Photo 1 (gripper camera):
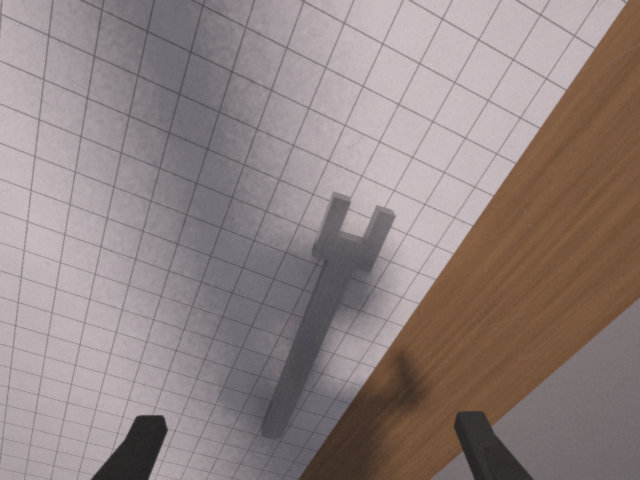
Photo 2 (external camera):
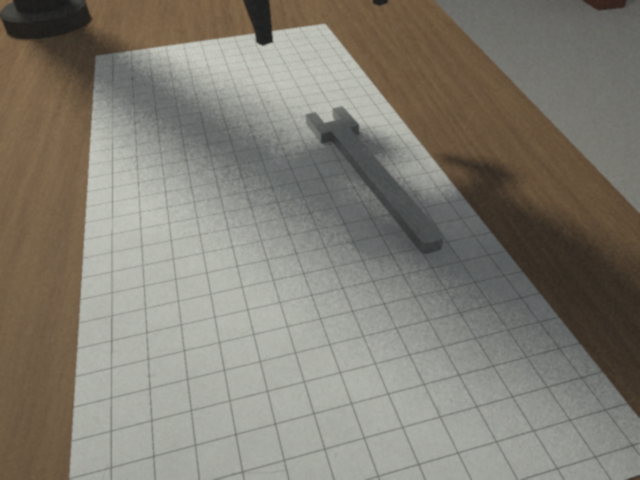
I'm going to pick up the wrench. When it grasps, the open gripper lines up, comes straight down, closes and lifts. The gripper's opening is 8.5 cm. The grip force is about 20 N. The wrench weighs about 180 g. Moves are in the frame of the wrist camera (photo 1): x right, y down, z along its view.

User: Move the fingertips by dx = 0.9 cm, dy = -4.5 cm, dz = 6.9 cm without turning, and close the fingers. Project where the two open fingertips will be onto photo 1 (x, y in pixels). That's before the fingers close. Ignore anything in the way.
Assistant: [246, 257] and [420, 257]

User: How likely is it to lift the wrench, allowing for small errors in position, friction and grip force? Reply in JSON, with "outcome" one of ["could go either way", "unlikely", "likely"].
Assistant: {"outcome": "unlikely"}
